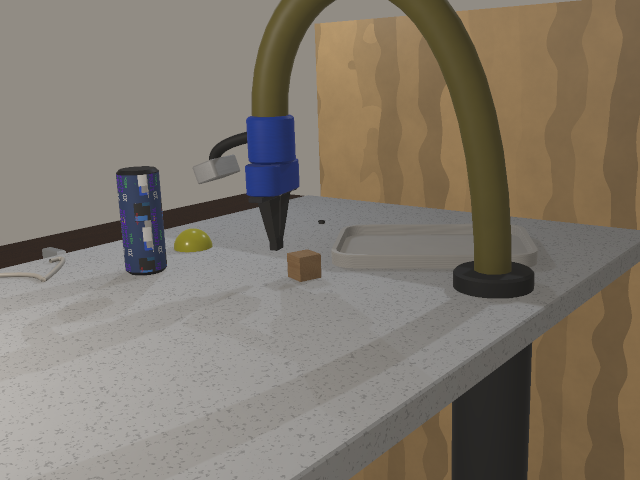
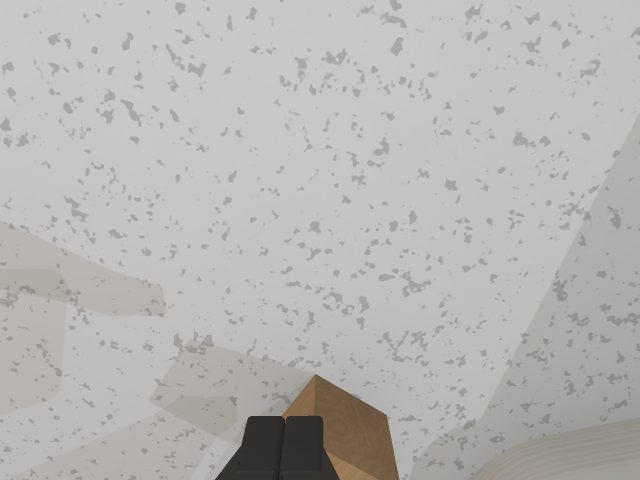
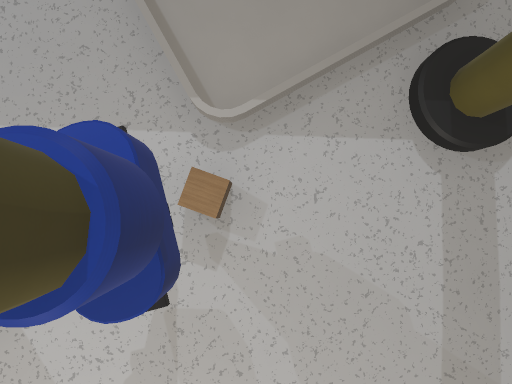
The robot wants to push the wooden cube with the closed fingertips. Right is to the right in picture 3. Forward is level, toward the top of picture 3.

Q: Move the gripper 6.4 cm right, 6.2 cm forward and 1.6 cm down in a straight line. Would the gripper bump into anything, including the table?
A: Yes.
